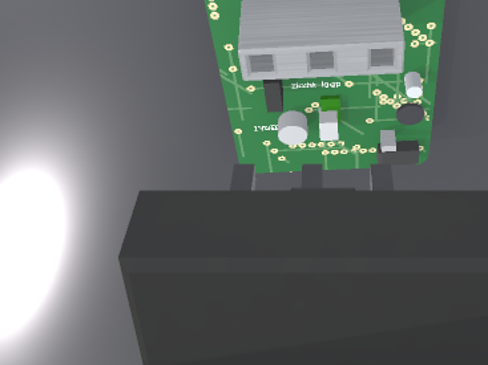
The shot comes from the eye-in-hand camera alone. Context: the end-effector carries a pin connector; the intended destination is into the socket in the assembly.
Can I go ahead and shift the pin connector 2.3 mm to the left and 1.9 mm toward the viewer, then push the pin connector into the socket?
Not yet. That move goes the wrong way. Tilt the pin connector's rear end 14.3 degrees away from the viewer, pivoting on its leading end. Twist it 2.7 degrees anticlockwise, as seen from its rear end. Move the pin connector 2.3 mm to the right and 1.9 mm toward the viewer. Then push it straight in.
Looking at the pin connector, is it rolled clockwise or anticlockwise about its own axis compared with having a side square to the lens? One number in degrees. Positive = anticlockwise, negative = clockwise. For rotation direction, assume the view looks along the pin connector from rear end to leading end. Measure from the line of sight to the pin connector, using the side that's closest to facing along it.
1.4
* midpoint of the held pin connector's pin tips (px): [312, 171]
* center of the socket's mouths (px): [322, 62]
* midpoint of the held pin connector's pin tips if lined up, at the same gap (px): [325, 164]
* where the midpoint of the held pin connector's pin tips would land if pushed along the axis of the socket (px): [310, 69]
